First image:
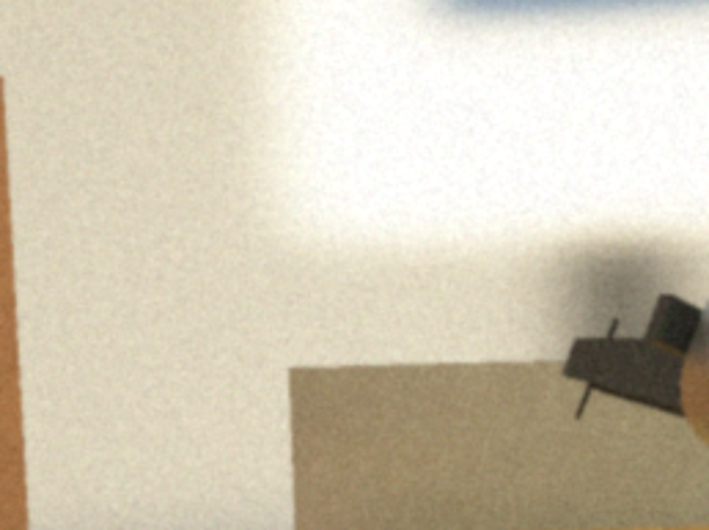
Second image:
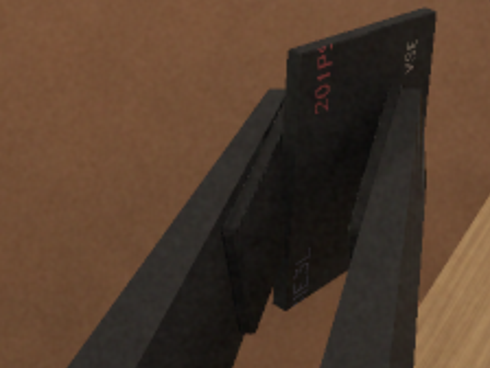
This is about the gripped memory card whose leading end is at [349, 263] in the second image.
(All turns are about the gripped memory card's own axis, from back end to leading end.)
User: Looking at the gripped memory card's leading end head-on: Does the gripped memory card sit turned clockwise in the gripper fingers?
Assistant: No
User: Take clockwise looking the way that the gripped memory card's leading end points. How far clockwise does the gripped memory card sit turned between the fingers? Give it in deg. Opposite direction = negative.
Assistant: 31
